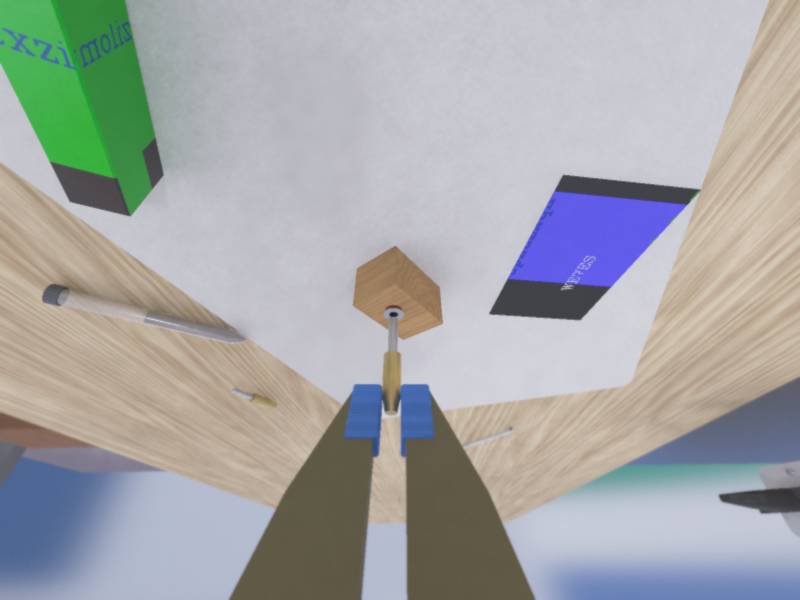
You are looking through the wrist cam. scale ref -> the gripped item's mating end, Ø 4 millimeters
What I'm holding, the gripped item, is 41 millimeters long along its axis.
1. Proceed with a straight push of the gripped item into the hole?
Yes. It's lined up and straight, so guide it straight in.

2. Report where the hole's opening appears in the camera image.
(393, 314)

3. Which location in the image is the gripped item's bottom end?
(393, 318)

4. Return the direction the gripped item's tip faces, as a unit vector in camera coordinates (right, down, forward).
[0.00, -0.79, 0.62]

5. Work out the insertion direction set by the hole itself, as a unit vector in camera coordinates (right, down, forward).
[0.00, -0.79, 0.62]

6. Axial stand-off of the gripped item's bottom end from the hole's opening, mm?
2 mm

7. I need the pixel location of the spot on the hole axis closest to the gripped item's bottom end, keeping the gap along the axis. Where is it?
(393, 318)

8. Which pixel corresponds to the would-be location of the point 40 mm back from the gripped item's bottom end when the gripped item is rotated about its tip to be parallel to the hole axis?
(391, 409)

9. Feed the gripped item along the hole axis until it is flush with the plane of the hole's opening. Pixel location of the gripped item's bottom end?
(393, 314)

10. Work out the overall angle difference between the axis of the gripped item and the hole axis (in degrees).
0°
